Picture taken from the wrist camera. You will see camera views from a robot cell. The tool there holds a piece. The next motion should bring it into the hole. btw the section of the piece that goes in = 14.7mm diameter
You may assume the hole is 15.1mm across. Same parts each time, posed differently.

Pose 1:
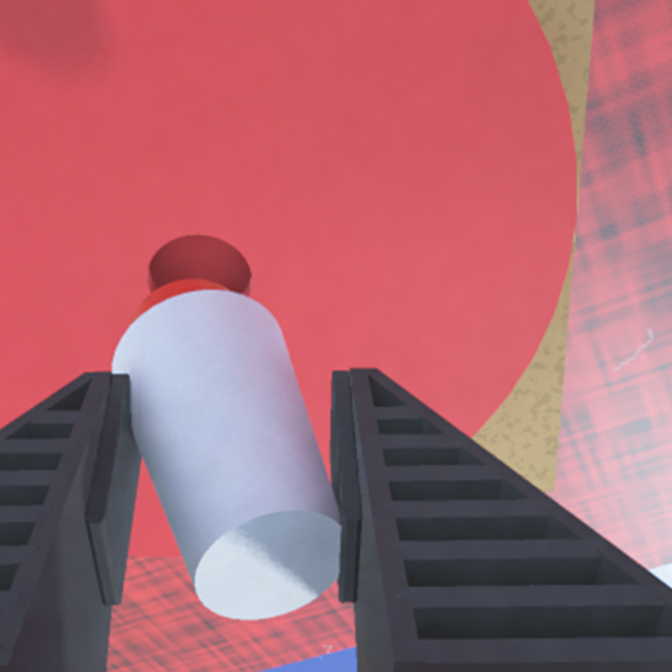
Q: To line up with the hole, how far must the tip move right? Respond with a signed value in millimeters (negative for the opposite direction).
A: 1

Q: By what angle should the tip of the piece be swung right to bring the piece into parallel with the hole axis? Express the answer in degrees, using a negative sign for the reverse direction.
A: 16
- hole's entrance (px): (199, 280)
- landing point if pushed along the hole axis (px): (195, 241)
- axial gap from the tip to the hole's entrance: 20 mm

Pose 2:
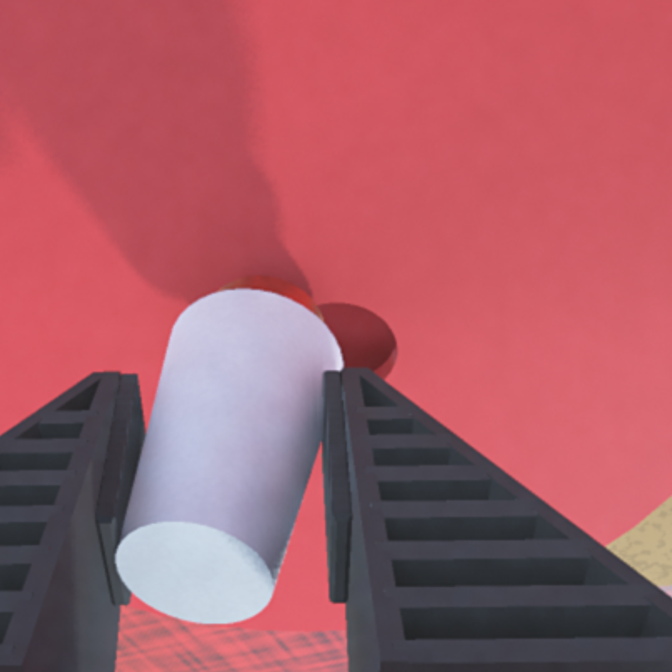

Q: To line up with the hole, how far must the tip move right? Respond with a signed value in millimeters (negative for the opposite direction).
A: 9

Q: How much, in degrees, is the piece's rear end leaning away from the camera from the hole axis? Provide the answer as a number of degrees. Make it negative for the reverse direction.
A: 1

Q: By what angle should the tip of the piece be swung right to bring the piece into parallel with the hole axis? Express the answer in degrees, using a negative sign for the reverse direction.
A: -5
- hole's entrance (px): (337, 351)
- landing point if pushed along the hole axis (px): (266, 318)
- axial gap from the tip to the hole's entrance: 1 mm

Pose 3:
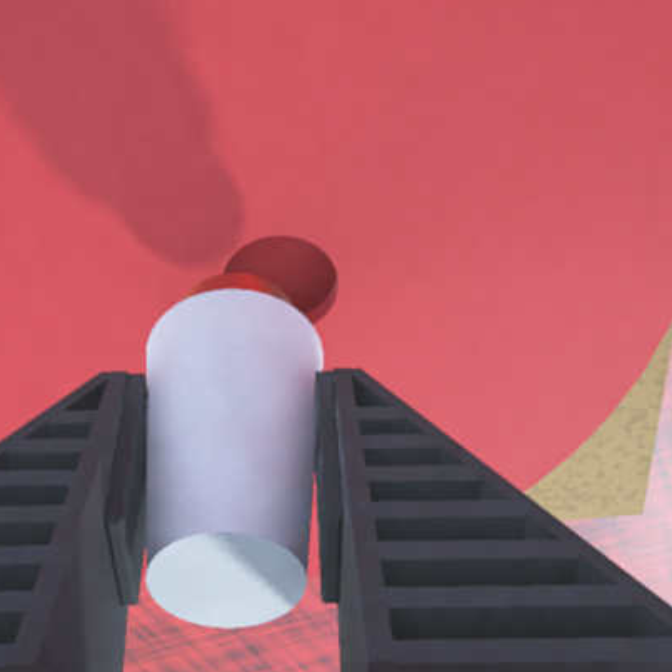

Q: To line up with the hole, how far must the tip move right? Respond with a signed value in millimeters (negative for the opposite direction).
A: 5

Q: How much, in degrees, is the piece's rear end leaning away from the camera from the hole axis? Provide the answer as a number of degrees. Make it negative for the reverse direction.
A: 3

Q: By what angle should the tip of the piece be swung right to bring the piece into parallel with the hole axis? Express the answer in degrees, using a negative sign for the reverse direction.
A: 0
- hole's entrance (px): (279, 286)
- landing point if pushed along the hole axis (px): (237, 287)
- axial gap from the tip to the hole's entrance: 7 mm

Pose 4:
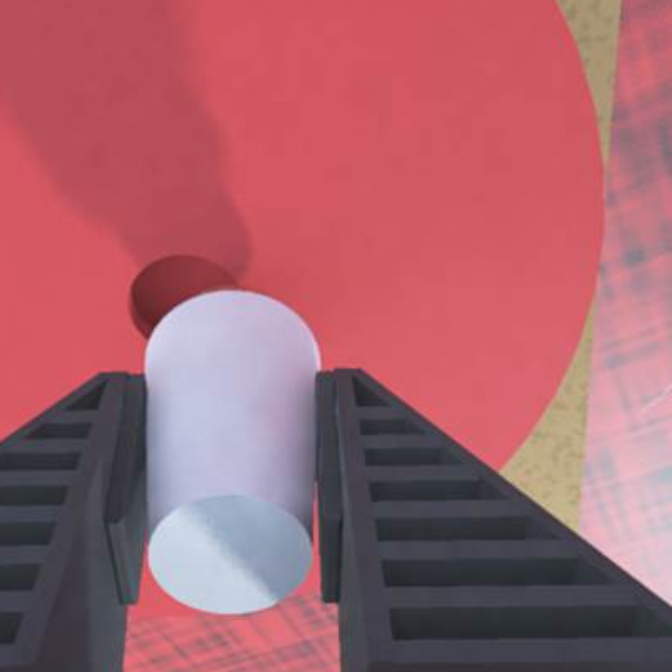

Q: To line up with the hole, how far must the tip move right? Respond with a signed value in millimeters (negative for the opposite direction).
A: -6

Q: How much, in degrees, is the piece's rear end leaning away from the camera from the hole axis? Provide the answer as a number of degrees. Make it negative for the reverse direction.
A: -2

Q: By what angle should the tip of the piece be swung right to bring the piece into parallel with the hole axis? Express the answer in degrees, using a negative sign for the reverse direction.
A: 1
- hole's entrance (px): (186, 306)
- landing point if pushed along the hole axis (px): (234, 310)
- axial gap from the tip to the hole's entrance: 6 mm
